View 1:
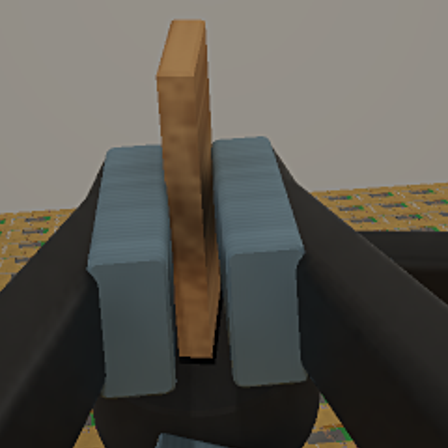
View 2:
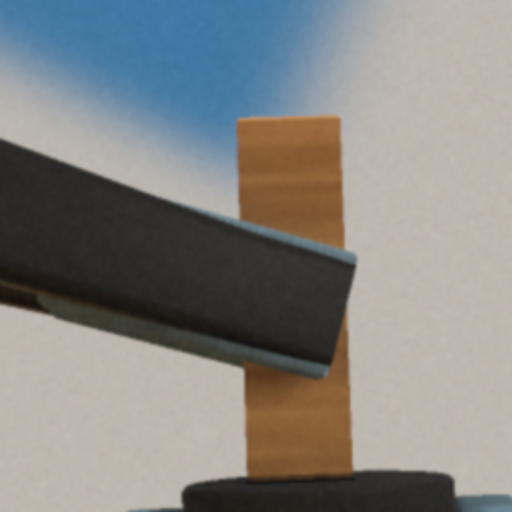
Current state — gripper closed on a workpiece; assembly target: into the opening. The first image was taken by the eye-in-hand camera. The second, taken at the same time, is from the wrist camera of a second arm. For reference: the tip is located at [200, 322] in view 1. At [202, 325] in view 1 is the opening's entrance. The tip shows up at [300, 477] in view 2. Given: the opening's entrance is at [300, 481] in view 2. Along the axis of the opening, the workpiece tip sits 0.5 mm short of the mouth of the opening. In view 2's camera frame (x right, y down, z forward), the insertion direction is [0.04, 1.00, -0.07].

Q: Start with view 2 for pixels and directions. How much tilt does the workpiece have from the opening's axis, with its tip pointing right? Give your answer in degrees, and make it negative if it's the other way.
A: 0
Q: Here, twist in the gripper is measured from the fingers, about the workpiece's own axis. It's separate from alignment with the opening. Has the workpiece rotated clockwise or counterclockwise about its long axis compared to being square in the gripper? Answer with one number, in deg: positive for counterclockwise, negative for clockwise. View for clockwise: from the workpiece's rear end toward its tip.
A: -9
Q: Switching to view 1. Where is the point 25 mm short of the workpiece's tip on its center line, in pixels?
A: [192, 208]
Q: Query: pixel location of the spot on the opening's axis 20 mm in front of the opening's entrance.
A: [195, 235]
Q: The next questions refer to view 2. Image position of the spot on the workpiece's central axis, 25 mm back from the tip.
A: [295, 315]
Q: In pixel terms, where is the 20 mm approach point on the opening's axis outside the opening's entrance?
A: [295, 350]
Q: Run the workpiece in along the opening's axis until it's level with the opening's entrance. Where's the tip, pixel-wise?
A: [300, 480]
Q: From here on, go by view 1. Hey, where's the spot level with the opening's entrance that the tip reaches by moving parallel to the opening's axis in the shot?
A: [201, 325]
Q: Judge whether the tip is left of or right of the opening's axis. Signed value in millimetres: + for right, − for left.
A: 0
